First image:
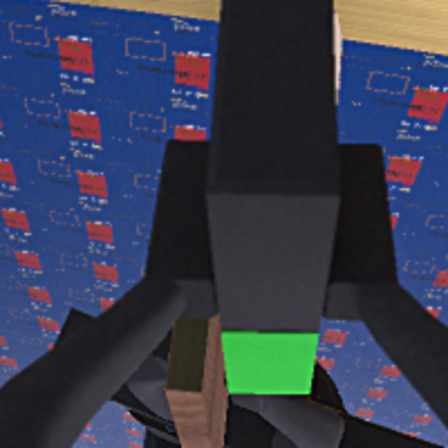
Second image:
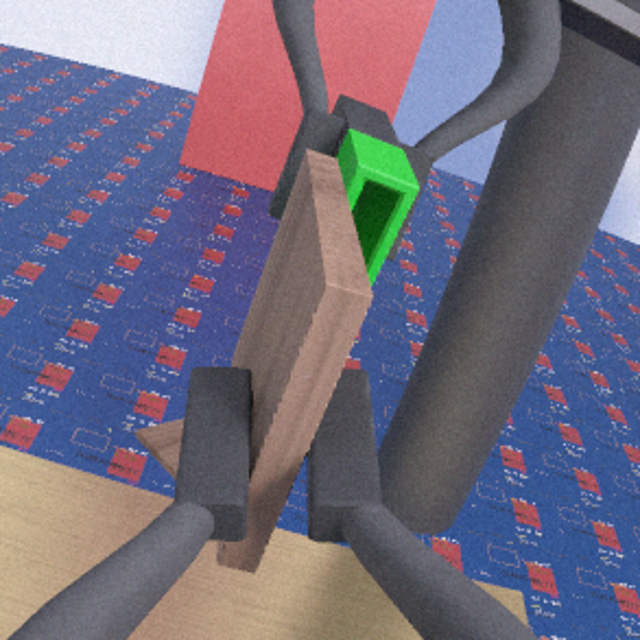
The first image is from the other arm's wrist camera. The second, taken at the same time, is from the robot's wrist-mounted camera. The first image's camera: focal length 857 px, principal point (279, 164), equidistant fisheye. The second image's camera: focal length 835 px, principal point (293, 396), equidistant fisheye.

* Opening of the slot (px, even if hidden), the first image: (271, 247)
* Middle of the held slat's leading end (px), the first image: (198, 265)
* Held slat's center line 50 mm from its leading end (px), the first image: (213, 375)
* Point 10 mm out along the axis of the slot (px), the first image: (271, 273)
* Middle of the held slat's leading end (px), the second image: (281, 262)
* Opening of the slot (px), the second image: (335, 292)
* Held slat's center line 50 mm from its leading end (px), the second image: (285, 401)
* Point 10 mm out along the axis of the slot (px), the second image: (337, 316)
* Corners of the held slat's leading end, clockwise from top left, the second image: (306, 148), (337, 158), (259, 365), (232, 357)
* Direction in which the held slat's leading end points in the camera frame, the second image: [-0.02, -0.52, 0.85]
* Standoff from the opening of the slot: 0.0018 m
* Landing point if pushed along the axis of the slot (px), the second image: (281, 258)
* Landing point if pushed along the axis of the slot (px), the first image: (197, 260)
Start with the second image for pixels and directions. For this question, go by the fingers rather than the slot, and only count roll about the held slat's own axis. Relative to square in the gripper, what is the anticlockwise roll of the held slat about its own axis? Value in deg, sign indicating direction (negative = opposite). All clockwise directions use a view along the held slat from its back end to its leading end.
-18
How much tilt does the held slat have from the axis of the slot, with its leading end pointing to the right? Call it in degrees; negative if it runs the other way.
-1
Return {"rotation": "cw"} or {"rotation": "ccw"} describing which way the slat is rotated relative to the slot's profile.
{"rotation": "ccw"}
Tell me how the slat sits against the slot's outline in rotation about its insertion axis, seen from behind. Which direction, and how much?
Counterclockwise, 3 degrees
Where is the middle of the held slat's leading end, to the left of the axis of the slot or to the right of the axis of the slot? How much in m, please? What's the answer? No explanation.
Left, 0.0099 m
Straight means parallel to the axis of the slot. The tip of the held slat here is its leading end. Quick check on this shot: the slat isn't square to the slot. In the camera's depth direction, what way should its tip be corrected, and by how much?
Toward the camera, 2°
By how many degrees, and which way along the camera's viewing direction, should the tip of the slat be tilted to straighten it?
2° toward the camera
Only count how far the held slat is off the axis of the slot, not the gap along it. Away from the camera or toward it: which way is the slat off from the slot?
toward
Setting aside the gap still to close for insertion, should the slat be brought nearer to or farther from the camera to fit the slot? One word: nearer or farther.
farther
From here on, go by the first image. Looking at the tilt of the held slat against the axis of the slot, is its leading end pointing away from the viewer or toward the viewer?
Away
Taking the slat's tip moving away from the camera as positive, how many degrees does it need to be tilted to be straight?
-2°
